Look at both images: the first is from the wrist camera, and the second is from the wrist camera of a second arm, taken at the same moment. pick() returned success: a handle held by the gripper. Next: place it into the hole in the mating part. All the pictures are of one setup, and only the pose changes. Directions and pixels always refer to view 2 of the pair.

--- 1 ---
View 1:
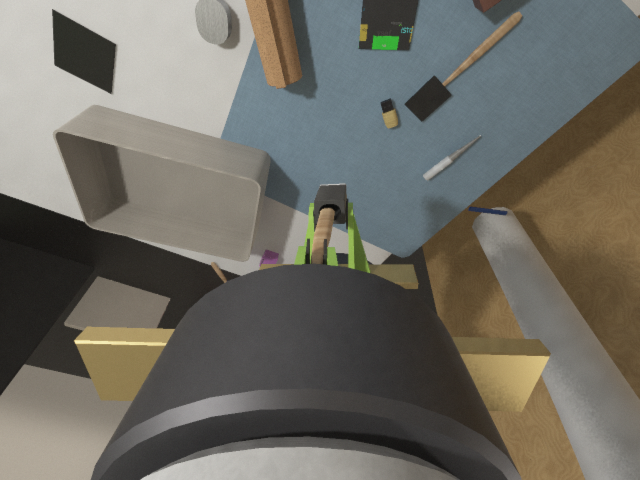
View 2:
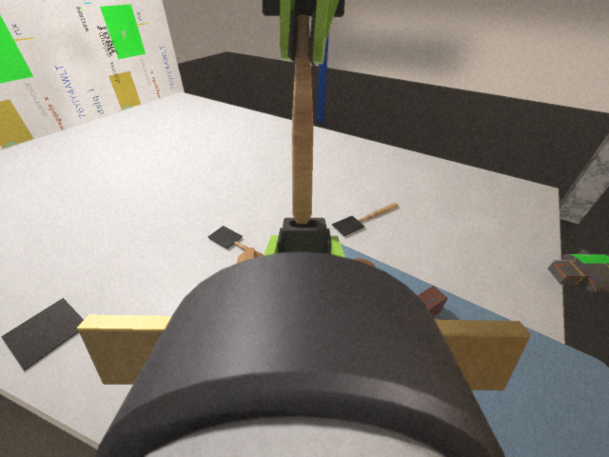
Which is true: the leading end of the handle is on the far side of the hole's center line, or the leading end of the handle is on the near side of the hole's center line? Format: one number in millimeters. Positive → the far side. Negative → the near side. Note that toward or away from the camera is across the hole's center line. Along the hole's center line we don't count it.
1
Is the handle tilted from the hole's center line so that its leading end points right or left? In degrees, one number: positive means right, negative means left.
0
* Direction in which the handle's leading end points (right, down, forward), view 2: [-0.01, 0.94, 0.35]

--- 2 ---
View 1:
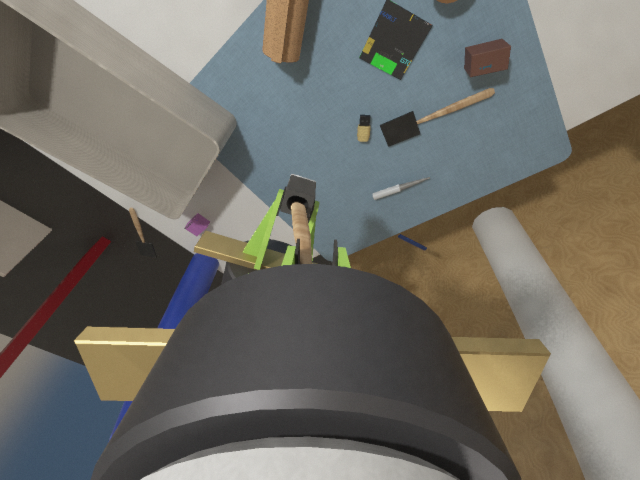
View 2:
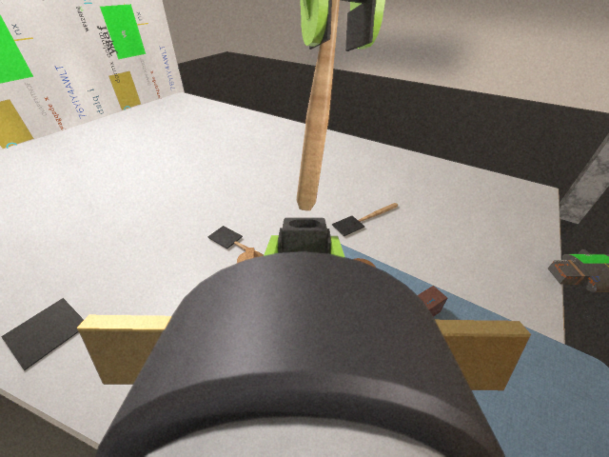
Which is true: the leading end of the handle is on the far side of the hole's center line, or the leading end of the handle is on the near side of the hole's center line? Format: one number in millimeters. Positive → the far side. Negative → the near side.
2
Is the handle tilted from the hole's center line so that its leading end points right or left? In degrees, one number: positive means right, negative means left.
-7
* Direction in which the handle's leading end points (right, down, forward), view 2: [-0.13, 0.93, 0.35]

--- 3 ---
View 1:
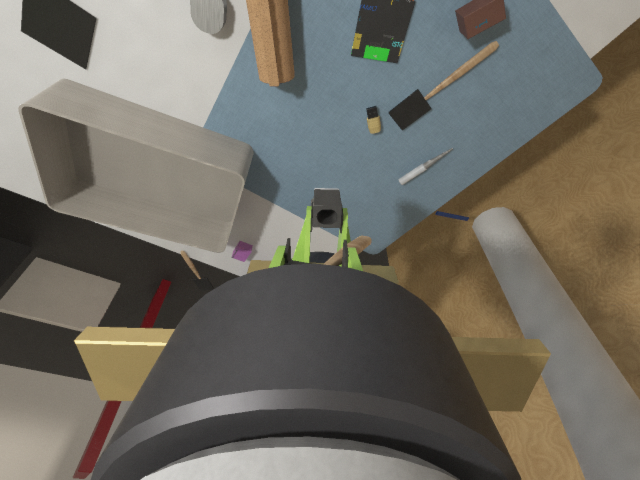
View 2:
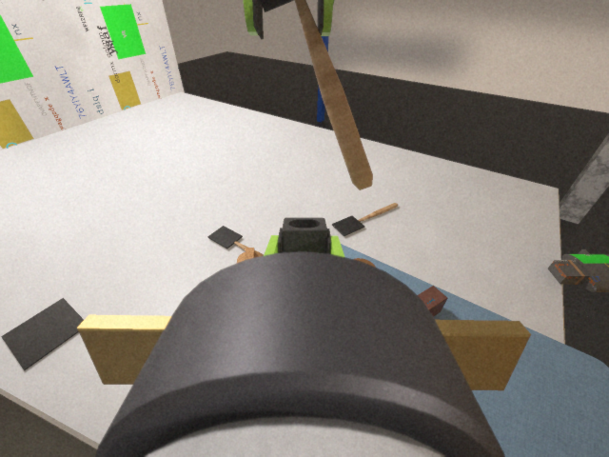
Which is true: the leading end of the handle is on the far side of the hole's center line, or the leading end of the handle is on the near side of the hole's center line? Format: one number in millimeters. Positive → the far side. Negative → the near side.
-4
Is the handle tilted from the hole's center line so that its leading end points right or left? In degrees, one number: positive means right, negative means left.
22
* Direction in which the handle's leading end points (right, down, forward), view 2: [0.34, 0.94, 0.06]

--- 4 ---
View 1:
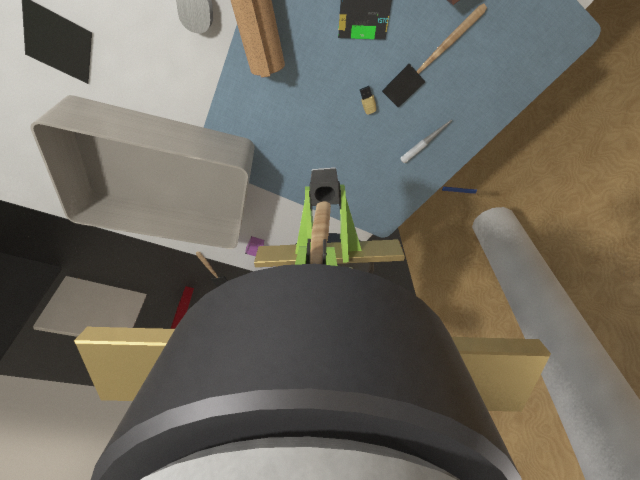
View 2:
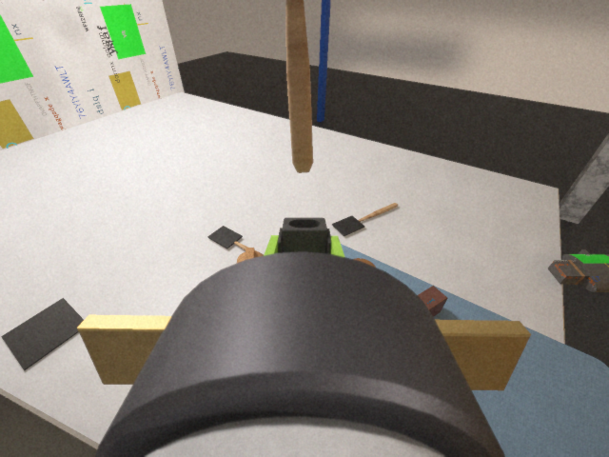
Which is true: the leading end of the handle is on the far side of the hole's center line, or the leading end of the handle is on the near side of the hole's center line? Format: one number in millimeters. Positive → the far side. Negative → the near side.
1
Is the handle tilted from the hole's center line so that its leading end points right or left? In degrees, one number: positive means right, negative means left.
3
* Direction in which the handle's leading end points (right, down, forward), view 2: [0.05, 0.93, 0.38]
